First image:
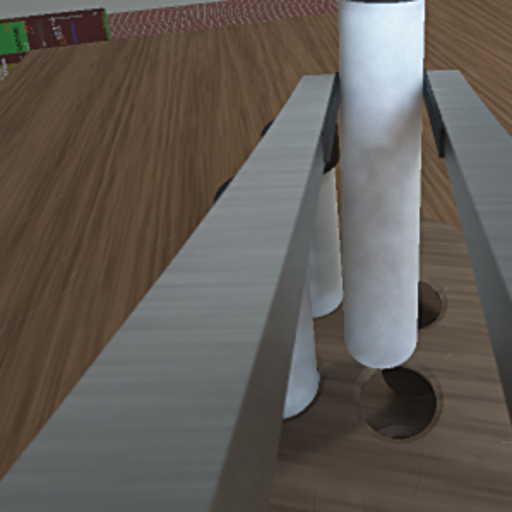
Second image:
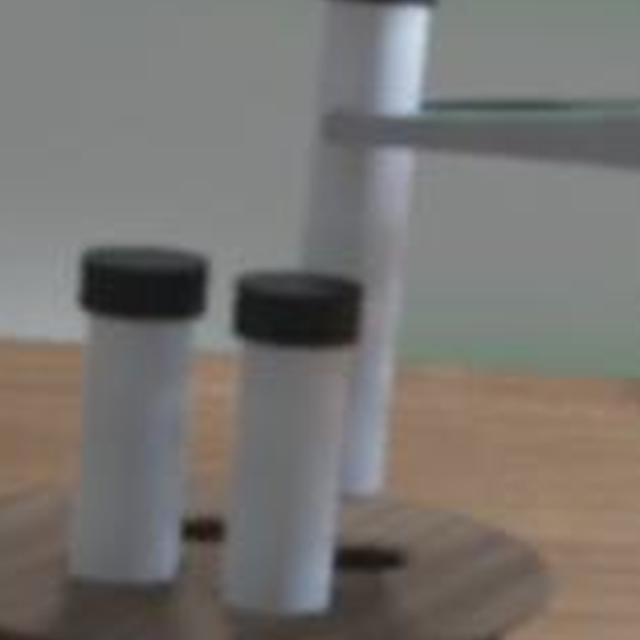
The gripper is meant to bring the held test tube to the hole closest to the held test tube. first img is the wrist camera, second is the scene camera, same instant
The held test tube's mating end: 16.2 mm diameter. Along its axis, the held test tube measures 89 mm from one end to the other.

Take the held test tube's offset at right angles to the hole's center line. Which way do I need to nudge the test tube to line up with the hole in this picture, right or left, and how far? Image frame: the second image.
Right, 5.2 mm

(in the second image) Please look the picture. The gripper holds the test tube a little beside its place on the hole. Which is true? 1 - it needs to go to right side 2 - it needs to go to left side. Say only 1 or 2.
1

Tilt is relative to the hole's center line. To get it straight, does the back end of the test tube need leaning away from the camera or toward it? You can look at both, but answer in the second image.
Toward the camera

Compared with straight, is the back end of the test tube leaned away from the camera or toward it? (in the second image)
Away from the camera

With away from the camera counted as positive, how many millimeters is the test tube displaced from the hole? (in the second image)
-1.9 mm

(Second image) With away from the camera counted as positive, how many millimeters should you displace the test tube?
1.9 mm
